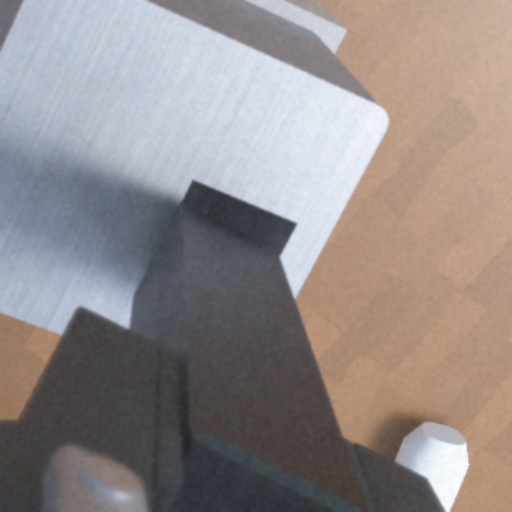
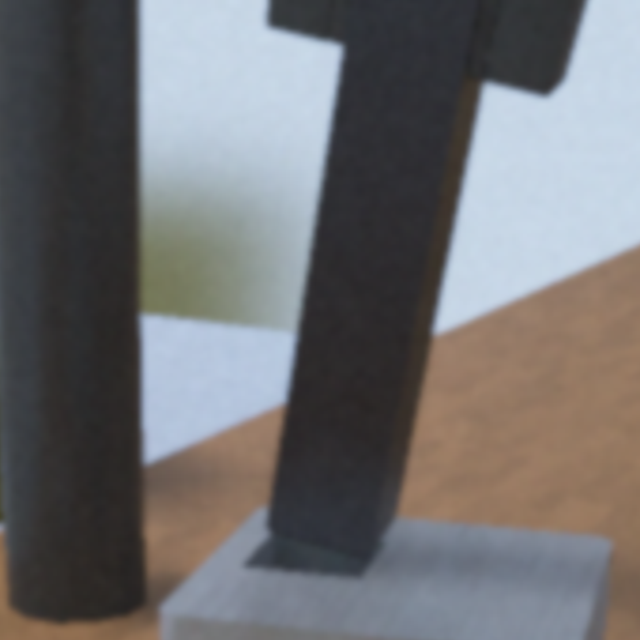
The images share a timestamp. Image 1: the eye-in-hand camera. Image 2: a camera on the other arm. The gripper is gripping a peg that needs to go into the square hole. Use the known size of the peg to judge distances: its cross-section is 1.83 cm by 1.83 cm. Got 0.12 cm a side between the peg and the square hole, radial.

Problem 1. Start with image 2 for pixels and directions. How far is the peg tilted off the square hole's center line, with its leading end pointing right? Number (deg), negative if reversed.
-8
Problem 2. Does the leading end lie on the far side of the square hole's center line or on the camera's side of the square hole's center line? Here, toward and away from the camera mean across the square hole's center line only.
far side
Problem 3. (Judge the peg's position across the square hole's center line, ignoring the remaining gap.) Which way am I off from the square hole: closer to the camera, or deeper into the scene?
Deeper into the scene.
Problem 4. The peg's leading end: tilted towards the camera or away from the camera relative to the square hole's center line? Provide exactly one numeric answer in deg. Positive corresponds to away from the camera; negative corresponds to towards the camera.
9
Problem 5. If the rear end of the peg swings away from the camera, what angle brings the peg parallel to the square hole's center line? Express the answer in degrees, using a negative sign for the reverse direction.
9
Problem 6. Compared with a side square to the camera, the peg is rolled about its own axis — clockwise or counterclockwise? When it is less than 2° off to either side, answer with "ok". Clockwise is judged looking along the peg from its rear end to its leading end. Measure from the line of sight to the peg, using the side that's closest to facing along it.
clockwise
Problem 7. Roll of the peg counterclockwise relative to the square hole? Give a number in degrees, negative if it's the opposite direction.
-2
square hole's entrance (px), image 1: (219, 252)
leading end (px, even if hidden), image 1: (205, 271)
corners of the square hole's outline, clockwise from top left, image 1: (192, 179), (298, 223), (245, 322), (140, 281)
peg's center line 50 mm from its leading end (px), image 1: (214, 367)
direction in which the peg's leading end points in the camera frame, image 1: [-0.02, -0.13, 0.99]
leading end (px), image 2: (331, 527)
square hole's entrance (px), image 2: (315, 554)
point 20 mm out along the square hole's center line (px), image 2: (317, 439)
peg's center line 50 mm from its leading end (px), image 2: (383, 244)
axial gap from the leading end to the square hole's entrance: 4.2 mm
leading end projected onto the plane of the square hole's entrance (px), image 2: (331, 550)
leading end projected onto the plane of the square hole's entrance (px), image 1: (202, 261)
